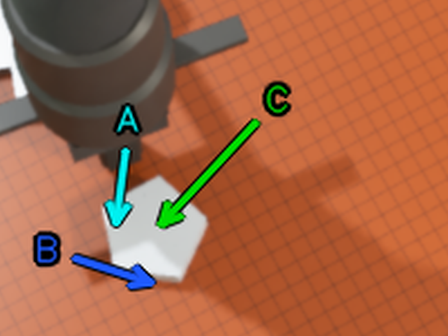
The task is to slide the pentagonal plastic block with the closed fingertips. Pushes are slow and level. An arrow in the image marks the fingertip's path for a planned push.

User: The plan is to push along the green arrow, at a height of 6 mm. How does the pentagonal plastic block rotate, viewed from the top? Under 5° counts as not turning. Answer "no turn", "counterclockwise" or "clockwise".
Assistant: no turn
